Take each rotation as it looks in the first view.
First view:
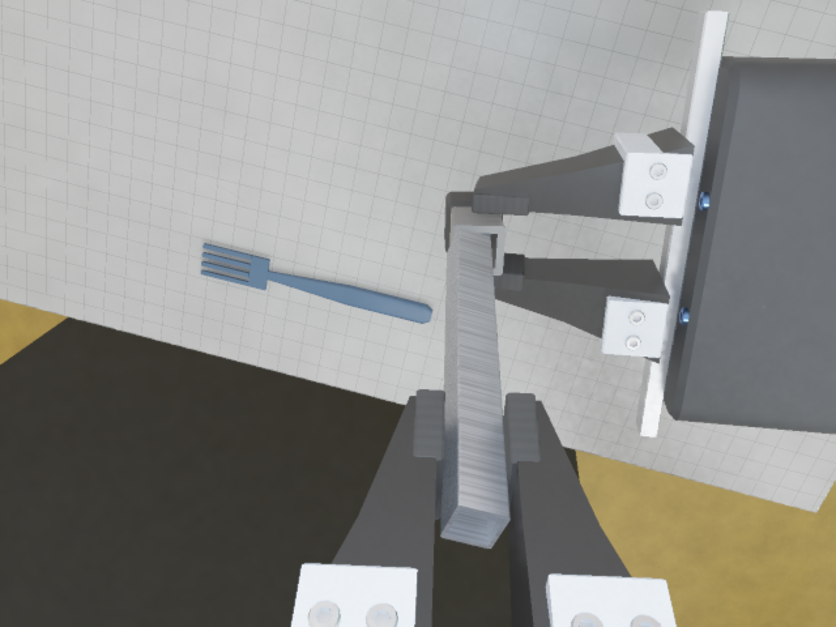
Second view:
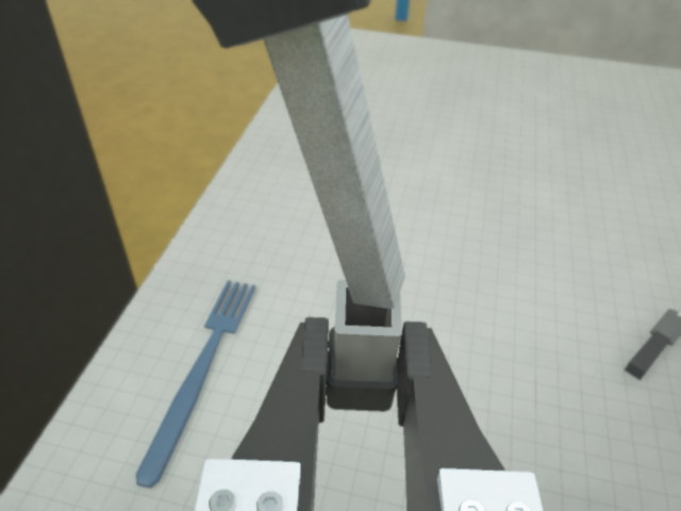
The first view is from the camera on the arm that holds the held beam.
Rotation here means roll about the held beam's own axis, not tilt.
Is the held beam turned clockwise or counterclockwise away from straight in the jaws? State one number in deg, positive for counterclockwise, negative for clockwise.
-18
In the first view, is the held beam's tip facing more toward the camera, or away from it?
Away
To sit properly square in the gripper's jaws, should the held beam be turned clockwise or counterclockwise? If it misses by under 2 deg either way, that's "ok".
Counterclockwise
